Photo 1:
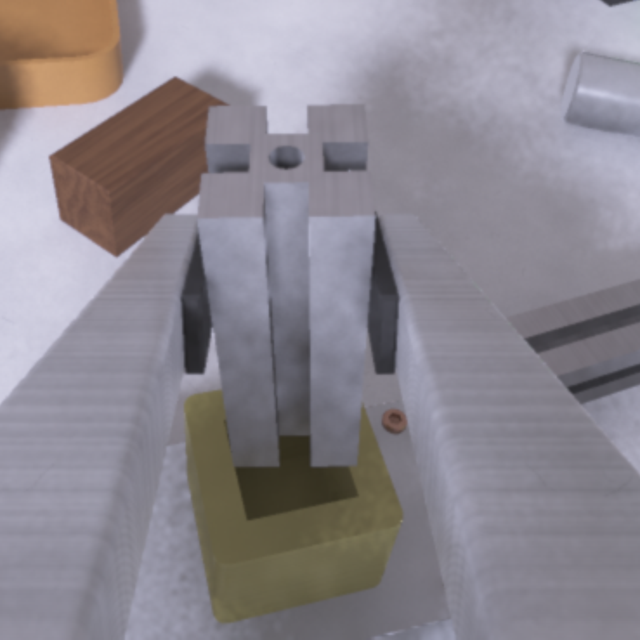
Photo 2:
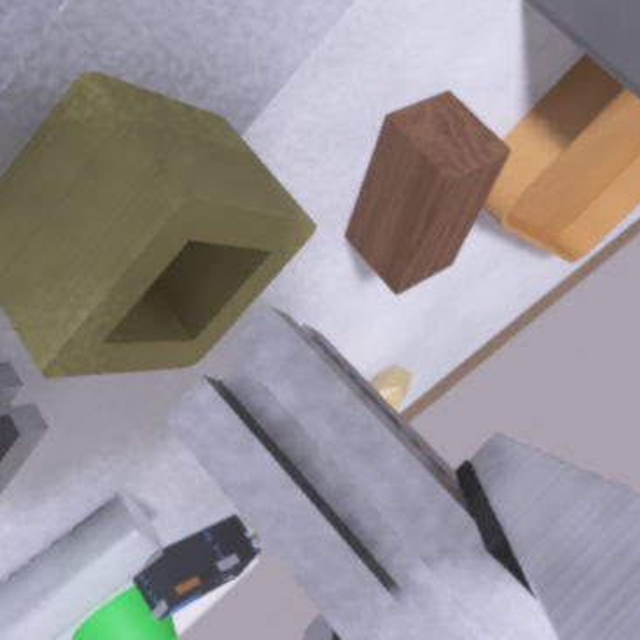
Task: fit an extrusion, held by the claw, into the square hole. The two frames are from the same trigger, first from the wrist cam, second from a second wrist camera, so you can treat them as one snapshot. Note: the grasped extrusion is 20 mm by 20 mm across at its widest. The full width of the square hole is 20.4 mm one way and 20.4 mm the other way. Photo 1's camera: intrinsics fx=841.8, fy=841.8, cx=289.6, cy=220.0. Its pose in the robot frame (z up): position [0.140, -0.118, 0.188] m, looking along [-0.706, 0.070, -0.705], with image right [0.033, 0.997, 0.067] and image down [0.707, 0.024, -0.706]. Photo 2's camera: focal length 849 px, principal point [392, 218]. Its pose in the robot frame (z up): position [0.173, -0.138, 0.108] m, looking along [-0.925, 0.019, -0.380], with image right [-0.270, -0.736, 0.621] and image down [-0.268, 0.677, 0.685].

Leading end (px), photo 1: [295, 412]
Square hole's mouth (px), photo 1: [289, 456]
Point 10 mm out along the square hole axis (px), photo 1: [293, 427]
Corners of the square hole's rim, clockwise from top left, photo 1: [223, 419], [326, 400], [359, 496], [246, 520]
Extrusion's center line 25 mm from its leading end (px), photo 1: [292, 323]
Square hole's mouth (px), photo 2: [191, 295]
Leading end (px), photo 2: [248, 371]
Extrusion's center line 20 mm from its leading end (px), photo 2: [341, 476]
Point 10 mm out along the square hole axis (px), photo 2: [228, 345]
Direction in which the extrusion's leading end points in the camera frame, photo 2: [-0.68, -0.62, 0.40]
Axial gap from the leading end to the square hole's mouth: 15 mm
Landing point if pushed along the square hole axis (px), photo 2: [191, 295]
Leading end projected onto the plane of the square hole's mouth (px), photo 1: [289, 456]

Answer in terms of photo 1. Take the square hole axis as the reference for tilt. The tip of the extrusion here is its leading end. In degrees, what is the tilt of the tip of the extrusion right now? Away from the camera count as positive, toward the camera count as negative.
+1.9°

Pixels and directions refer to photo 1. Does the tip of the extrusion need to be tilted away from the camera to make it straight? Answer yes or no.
no

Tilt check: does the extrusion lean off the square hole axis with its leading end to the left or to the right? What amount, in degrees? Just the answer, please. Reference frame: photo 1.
4.9° right

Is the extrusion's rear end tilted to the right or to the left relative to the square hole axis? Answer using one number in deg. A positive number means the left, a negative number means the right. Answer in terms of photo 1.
4.9

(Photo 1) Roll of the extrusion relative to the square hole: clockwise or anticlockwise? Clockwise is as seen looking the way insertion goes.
Clockwise

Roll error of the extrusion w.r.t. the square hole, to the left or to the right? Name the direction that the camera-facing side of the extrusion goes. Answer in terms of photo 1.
Left

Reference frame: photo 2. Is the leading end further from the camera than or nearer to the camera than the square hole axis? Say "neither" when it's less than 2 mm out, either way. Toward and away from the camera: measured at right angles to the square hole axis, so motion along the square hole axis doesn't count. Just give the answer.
neither

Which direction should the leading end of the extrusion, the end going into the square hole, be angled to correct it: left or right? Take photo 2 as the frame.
right

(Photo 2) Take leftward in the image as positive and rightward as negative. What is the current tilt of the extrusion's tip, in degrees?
4.6°
